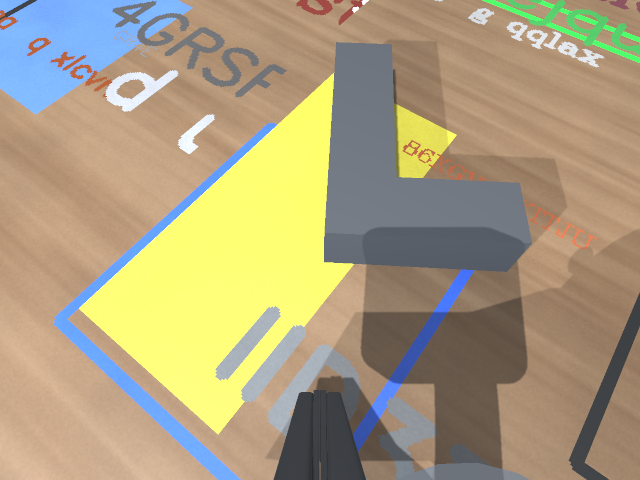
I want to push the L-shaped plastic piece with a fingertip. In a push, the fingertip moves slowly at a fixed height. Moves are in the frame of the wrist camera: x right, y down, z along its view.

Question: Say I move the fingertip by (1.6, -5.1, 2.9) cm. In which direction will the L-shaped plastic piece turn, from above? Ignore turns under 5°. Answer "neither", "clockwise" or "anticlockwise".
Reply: neither

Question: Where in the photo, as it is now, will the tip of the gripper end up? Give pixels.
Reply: (374, 201)

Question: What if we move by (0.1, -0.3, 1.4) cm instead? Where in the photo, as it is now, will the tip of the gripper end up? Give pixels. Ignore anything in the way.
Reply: (321, 379)

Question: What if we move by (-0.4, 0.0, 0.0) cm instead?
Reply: (304, 412)

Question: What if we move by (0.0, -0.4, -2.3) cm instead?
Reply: (319, 444)

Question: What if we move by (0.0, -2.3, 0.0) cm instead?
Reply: (319, 313)
